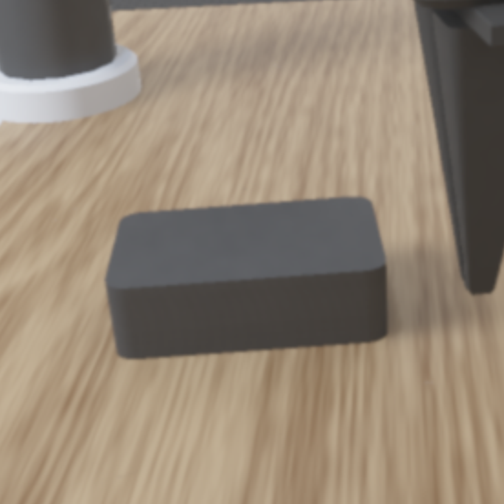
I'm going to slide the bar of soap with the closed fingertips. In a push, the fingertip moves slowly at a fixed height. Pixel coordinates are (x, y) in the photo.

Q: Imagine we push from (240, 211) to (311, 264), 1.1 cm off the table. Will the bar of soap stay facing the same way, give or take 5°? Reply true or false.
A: false

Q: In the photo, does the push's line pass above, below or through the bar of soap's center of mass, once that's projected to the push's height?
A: Above it

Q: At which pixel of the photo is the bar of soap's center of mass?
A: (248, 273)

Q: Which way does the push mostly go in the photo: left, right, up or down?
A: right
